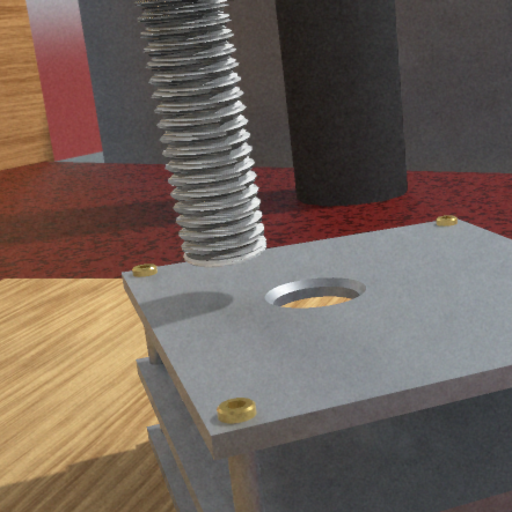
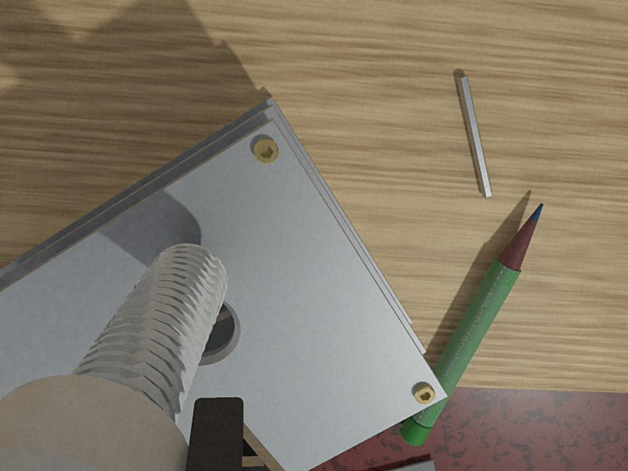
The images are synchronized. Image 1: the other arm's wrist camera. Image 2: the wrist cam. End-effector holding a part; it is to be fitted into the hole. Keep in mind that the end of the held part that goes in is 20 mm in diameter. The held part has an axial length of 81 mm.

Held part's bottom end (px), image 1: (225, 253)
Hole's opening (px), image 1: (315, 292)
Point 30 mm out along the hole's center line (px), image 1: (302, 165)
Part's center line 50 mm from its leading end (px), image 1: (187, 35)
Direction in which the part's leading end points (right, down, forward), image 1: [0.09, 0.92, 0.38]
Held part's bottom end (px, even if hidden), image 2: (190, 278)
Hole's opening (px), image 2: (198, 329)
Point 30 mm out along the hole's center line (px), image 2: (183, 396)
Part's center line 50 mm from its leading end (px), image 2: (122, 402)
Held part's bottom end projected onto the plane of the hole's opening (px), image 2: (194, 262)
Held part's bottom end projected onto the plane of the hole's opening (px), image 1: (231, 293)

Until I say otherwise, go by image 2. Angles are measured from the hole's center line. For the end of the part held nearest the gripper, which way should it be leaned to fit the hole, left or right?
right

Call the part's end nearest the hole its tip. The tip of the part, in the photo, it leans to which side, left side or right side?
right

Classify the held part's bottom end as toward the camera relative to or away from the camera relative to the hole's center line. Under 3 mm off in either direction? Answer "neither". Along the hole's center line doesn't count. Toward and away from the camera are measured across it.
Toward

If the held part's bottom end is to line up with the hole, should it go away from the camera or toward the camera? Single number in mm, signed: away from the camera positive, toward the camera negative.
20.1

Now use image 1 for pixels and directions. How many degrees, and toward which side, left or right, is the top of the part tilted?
2 degrees, left

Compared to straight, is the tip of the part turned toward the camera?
No

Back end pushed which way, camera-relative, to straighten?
Away from the camera.
